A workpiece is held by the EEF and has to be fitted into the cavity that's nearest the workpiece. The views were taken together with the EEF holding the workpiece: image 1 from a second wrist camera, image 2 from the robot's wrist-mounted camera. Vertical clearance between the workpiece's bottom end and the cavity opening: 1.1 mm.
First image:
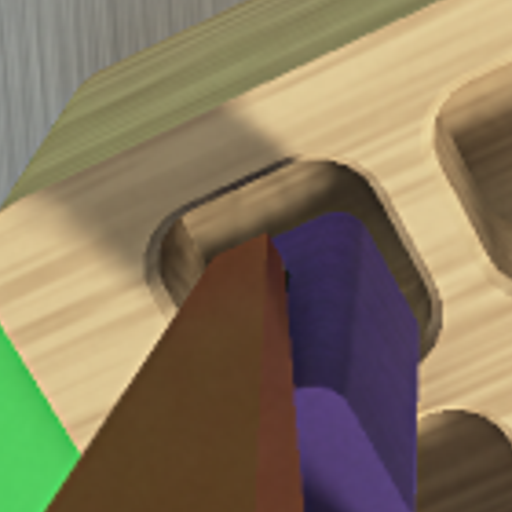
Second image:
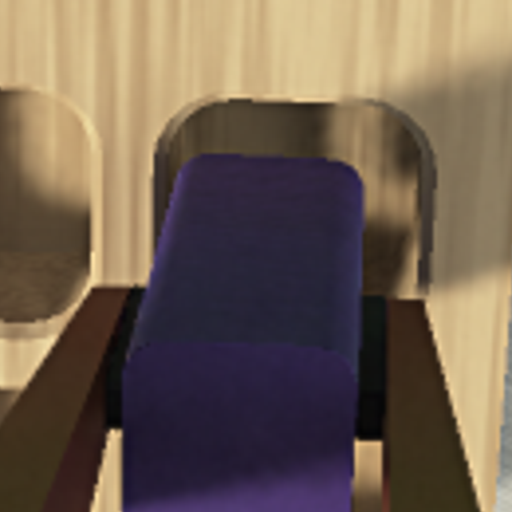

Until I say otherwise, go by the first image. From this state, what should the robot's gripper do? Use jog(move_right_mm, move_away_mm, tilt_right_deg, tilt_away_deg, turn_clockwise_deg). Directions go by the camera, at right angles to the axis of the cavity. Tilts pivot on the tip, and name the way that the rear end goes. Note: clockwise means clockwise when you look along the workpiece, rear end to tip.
jog(-2.4, -1.1, 0, 0, 0)
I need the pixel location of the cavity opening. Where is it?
(294, 291)
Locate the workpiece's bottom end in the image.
(314, 309)
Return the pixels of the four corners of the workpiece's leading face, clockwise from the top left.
(196, 272), (352, 201), (430, 344), (277, 412)
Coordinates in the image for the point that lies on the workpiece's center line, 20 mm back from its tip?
(299, 406)
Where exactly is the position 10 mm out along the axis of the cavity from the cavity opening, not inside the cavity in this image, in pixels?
(286, 336)
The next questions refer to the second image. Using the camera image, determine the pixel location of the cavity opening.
(292, 225)
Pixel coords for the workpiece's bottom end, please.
(268, 242)
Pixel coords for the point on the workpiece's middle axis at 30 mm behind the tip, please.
(244, 406)
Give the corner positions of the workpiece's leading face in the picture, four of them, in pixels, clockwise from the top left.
(176, 151), (366, 159), (357, 330), (173, 322)
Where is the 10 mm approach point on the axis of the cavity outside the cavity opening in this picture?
(287, 273)
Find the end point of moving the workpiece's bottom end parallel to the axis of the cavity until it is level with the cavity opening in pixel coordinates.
(269, 236)
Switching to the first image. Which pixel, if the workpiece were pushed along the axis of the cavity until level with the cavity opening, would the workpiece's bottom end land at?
(315, 304)
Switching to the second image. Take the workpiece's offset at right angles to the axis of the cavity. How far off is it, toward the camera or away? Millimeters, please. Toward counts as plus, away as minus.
-1.5 mm
